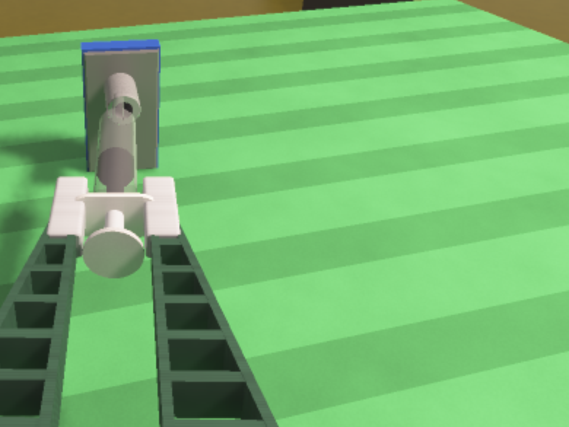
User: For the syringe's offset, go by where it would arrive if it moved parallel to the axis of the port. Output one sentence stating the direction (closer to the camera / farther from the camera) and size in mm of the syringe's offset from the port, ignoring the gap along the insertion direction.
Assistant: The syringe is 8 mm closer to the camera.
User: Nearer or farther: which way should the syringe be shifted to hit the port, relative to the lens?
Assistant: Farther
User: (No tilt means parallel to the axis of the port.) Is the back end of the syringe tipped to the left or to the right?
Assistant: left
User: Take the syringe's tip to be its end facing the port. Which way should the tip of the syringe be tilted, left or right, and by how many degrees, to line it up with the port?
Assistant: Left, 4.9 degrees
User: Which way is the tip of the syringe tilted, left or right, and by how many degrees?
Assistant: Right, 4.9 degrees
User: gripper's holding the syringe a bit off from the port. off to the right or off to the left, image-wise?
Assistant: to the left
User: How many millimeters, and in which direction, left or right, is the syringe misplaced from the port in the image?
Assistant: 1 mm, left
